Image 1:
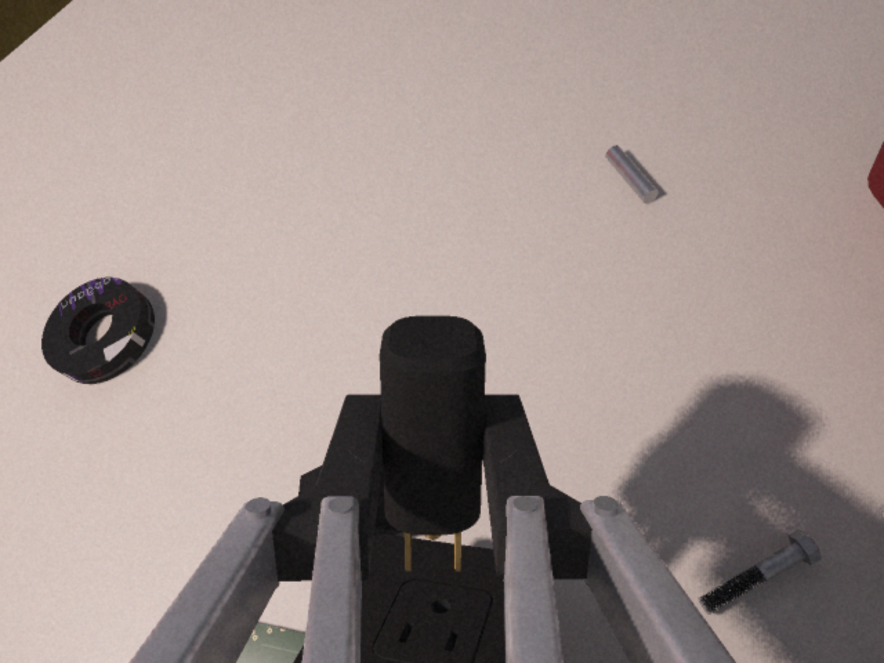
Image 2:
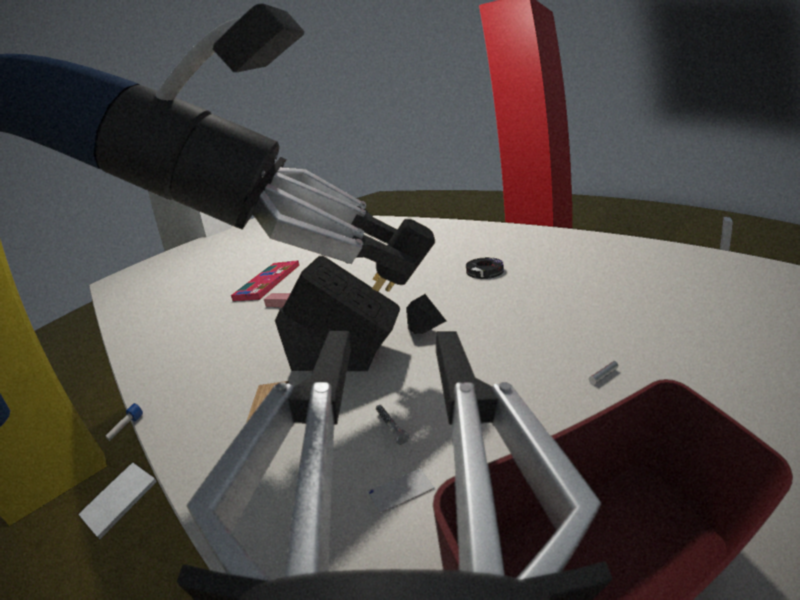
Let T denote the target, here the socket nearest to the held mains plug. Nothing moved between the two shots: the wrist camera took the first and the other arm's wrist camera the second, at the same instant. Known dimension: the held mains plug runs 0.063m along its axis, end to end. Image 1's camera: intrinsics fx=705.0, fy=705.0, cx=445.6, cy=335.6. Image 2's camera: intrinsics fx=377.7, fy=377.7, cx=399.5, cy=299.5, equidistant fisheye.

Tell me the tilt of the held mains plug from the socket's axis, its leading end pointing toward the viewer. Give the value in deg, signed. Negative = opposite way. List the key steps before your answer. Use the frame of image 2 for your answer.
If it were straight, the held mains plug would be seen about 63° from end-on
It's seen about 59° from end-on
Its back end leans 63 - 59 = 4° toward the viewer, so its leading end points away from the viewer
Final answer: -4

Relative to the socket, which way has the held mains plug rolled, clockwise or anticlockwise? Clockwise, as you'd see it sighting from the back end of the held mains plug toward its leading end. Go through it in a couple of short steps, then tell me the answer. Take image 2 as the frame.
Across its leading end, its midline runs from (371, 283) to (389, 291)
Matched to the socket, that would run from (372, 282) to (389, 293)
So it's rolled about 17° anticlockwise
Final answer: Anticlockwise

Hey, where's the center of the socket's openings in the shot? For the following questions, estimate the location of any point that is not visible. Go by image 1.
(434, 621)

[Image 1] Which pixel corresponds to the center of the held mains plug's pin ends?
(432, 549)

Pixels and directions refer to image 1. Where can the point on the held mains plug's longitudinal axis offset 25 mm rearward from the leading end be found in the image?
(432, 471)

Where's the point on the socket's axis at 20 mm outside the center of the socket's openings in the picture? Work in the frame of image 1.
(429, 563)

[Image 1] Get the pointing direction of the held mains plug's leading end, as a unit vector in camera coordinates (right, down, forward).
[-0.01, 0.91, 0.41]

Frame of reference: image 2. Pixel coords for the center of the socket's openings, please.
(363, 302)

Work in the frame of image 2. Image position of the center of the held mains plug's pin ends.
(380, 287)

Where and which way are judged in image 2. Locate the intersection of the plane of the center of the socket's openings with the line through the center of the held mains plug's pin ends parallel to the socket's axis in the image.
(368, 305)

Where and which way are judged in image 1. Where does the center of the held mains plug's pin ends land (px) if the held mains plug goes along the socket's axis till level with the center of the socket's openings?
(438, 608)
